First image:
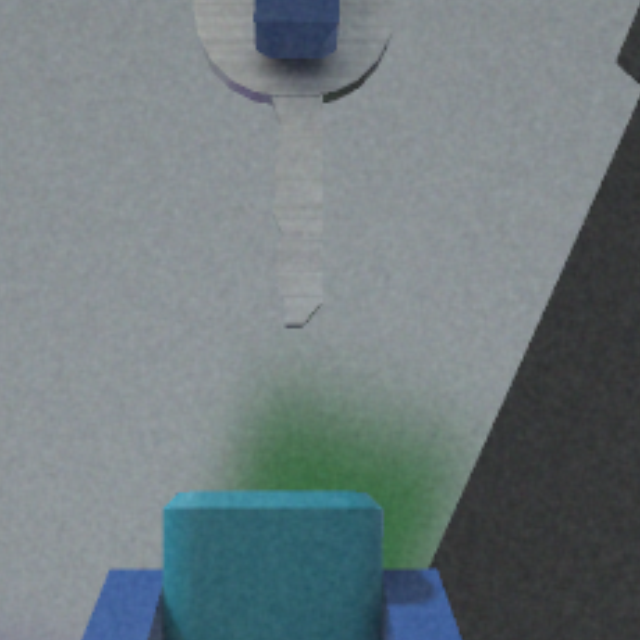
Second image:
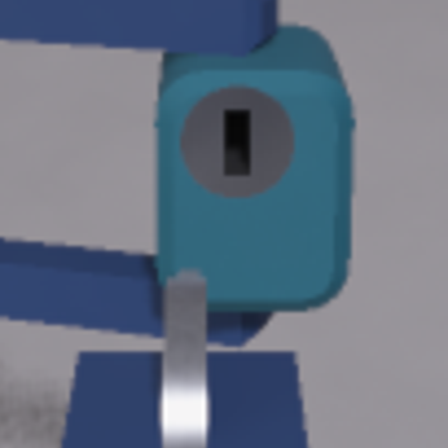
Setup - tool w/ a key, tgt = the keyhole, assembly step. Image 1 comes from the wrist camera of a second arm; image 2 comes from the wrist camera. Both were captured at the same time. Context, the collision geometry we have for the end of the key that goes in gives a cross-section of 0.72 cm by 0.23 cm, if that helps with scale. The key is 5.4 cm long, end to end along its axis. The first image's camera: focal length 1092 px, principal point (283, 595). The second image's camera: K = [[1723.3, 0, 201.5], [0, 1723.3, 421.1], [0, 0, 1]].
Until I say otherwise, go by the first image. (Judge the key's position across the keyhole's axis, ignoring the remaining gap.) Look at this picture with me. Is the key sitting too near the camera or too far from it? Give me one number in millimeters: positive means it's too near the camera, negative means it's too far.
+5.6 mm

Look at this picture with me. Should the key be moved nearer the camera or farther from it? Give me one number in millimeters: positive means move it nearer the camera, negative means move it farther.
-5.6 mm
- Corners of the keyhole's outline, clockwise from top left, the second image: (225, 109), (250, 109), (249, 175), (224, 175)

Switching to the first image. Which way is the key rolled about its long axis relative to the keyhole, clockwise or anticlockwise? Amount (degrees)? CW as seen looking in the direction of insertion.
0.0 degrees
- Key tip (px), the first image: (294, 326)
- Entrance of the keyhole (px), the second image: (237, 142)

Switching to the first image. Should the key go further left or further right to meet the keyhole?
left
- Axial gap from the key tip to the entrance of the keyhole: 21.5 mm
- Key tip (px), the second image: (190, 280)
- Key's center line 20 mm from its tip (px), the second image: (188, 346)
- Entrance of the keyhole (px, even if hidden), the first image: (223, 493)

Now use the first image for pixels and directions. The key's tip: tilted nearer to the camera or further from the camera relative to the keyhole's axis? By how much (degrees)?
0.0 degrees
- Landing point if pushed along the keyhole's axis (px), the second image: (191, 222)
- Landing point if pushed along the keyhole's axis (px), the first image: (293, 492)
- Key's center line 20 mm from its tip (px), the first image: (294, 169)
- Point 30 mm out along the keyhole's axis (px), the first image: (222, 269)
